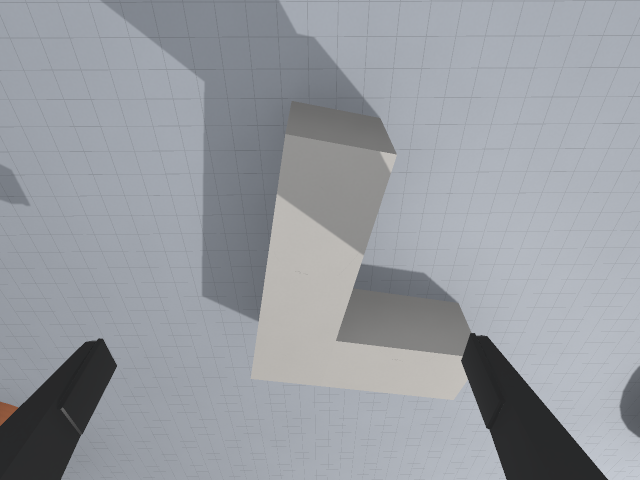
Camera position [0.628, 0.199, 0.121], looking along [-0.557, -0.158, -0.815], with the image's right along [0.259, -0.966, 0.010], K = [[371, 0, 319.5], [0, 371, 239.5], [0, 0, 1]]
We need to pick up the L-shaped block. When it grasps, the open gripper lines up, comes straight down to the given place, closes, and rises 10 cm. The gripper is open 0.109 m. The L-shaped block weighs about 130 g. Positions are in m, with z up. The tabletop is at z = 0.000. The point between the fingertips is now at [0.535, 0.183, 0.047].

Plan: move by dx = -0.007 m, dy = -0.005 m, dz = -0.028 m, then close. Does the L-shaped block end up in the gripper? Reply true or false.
true

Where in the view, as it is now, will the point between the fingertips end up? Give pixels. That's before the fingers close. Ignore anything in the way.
[300, 302]

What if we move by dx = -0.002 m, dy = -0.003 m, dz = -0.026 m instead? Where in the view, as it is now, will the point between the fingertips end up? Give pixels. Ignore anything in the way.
[298, 296]
